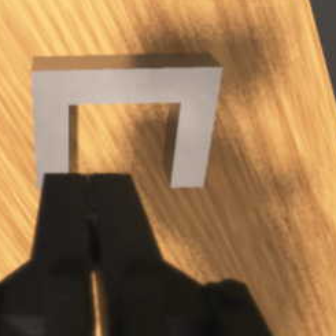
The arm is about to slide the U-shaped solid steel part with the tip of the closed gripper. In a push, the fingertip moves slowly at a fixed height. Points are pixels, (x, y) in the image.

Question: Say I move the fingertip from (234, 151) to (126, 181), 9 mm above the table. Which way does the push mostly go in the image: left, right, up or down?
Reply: left

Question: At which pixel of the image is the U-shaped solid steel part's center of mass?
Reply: (120, 110)

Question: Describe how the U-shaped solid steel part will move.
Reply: It slides, and turns clockwise by about 35° (seen from above).
